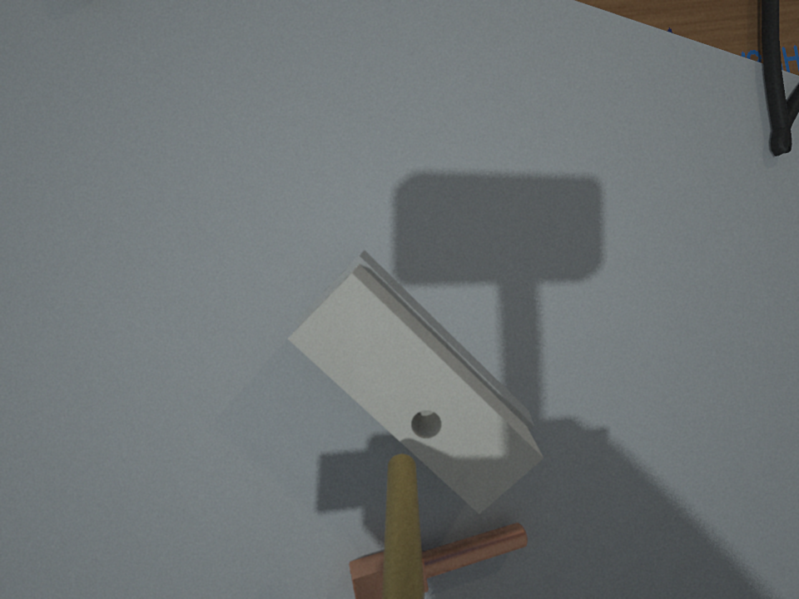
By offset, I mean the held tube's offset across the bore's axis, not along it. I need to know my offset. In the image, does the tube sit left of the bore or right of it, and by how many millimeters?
Left of it, 7.7 mm
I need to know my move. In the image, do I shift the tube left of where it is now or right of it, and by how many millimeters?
Right of it, 7.7 mm
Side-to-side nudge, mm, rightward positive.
7.7 mm
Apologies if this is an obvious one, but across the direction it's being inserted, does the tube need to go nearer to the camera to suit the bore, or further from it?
nearer
